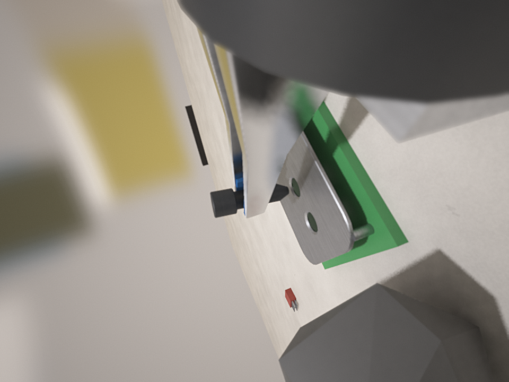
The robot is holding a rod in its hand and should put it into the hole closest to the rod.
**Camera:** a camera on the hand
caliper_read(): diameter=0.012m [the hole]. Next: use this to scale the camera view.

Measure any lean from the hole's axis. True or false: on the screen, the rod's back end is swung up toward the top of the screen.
True
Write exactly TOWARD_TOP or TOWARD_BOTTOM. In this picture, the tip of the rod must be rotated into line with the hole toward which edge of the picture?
TOWARD_TOP
